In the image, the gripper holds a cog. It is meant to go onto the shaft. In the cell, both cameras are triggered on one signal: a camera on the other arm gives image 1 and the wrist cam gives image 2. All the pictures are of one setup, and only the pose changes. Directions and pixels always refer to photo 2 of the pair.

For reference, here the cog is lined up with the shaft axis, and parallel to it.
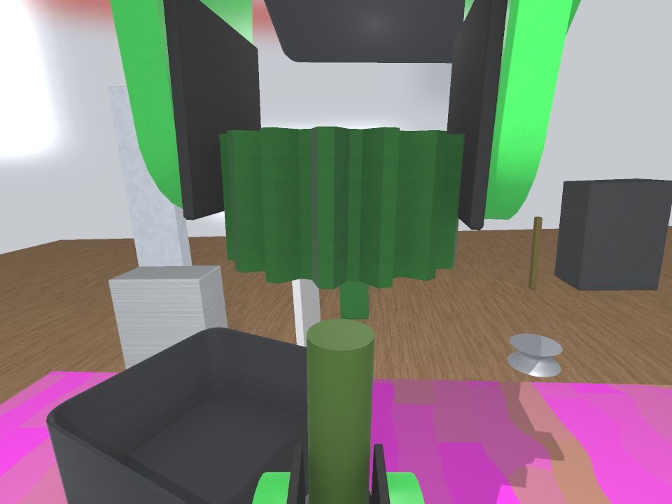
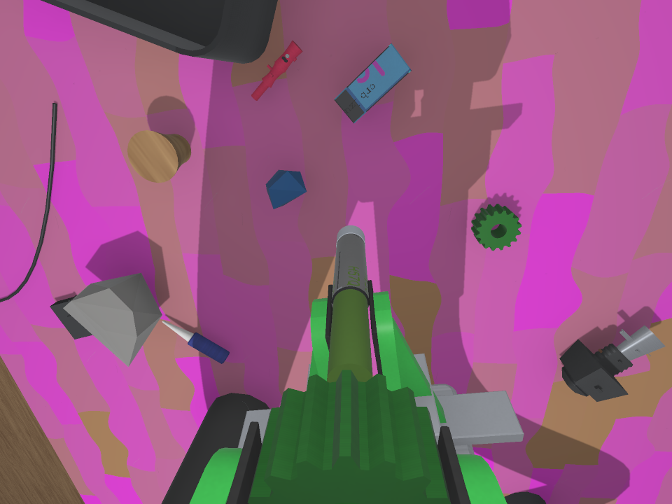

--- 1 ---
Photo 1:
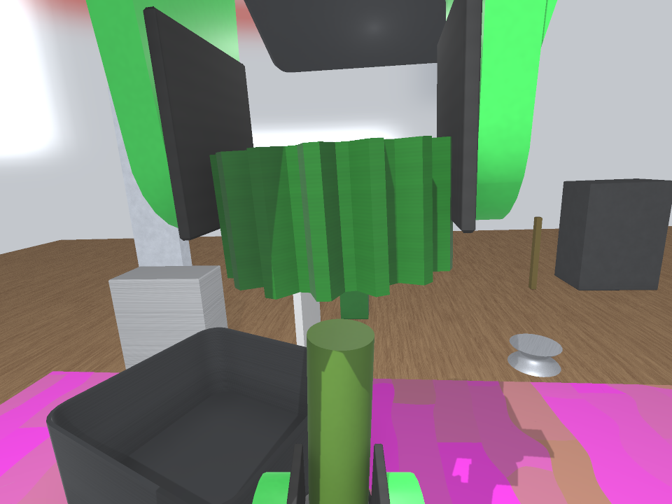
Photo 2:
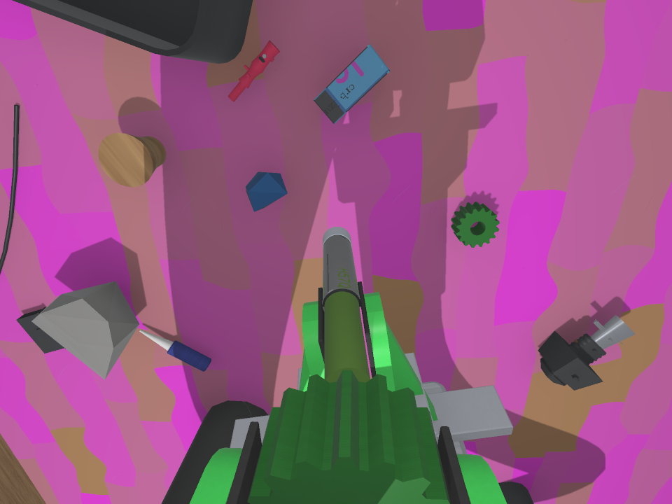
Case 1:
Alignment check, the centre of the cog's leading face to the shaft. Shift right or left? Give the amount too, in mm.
0.2 mm right

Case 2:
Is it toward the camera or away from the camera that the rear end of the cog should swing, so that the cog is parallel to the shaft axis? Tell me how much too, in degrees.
0°
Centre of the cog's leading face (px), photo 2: (350, 432)
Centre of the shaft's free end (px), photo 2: (347, 385)
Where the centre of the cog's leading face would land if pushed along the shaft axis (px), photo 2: (346, 385)

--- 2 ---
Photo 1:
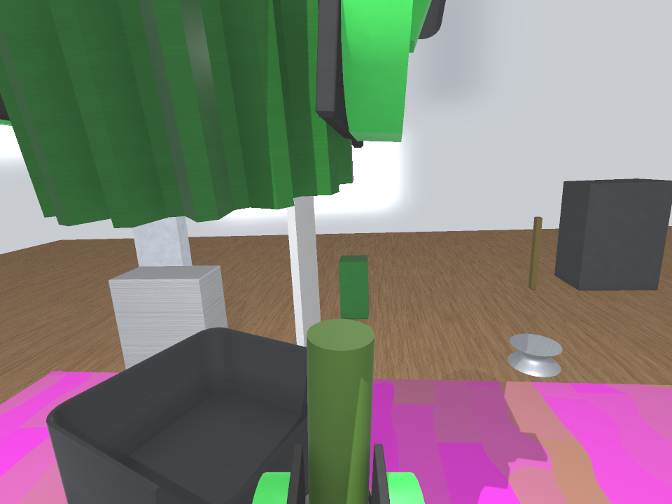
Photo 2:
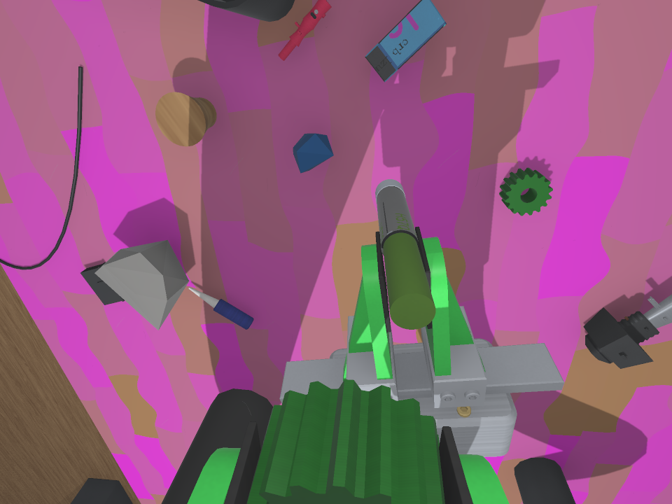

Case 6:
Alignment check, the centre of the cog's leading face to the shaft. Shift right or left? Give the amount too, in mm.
13.8 mm right

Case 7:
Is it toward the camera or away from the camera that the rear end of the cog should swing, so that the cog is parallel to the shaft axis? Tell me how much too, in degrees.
6° toward
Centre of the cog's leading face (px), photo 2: (352, 430)
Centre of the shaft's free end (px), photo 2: (412, 312)
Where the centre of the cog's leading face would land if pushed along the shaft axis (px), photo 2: (355, 345)
